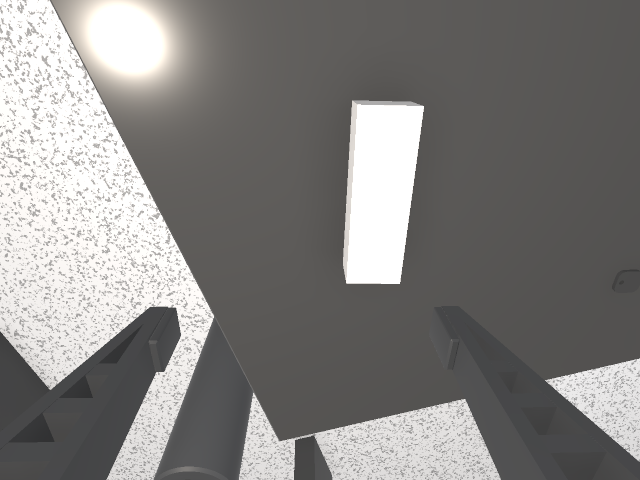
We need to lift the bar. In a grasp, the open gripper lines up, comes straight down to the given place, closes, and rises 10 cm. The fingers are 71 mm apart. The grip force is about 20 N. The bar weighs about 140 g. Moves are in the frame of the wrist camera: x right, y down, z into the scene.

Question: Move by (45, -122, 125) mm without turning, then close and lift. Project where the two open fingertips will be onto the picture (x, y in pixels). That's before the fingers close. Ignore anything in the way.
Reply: (329, 78) and (443, 81)

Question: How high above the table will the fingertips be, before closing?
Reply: 15 mm

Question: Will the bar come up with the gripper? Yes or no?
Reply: No
